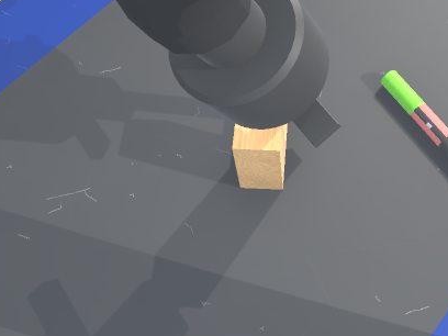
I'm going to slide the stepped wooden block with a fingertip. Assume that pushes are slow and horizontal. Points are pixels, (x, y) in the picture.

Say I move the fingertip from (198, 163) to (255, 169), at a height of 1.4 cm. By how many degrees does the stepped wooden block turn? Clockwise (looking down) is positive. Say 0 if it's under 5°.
-23

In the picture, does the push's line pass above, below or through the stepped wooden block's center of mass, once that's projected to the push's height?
Below it

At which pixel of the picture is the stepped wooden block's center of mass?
(262, 144)
